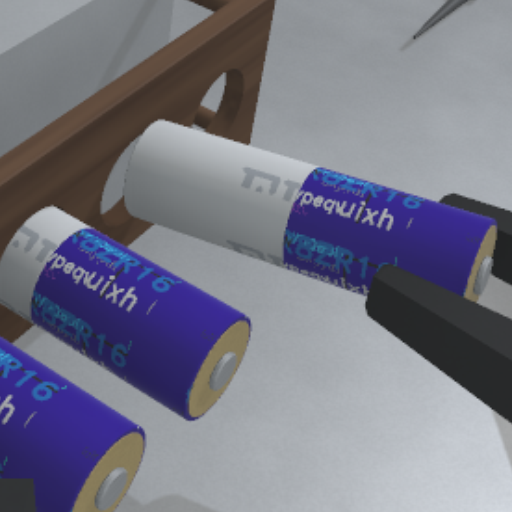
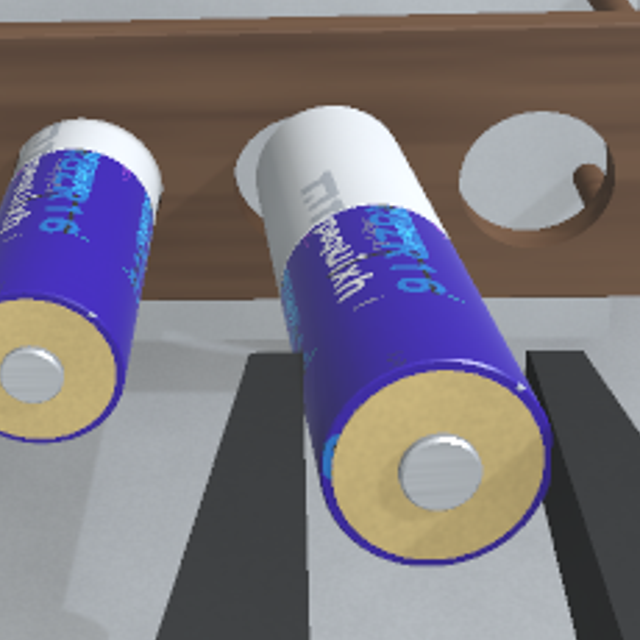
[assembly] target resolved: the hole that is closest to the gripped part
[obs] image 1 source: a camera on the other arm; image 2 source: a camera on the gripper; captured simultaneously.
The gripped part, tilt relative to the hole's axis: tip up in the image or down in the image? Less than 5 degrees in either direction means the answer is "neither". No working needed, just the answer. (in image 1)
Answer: down
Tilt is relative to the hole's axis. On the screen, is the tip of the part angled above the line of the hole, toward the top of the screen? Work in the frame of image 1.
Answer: No
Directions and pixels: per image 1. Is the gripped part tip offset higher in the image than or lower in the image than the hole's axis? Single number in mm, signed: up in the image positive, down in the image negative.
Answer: 4
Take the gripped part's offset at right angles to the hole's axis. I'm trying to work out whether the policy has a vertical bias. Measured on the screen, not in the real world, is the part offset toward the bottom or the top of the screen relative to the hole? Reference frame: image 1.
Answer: Top
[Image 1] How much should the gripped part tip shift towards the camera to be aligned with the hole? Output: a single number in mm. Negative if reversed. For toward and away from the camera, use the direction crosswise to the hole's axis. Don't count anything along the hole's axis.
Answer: 1
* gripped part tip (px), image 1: (148, 168)
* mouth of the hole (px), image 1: (133, 179)
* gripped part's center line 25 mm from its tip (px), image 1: (256, 203)
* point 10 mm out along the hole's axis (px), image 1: (172, 200)
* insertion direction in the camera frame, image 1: [-0.80, -0.42, 0.42]
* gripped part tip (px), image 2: (329, 175)
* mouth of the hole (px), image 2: (309, 184)
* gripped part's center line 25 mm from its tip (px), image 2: (357, 250)
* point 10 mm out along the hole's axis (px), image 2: (311, 219)
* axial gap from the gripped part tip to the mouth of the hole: 2 mm
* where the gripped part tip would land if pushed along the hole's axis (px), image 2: (329, 170)
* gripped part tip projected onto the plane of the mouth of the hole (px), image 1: (142, 164)
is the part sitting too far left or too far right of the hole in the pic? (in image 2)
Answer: too far right
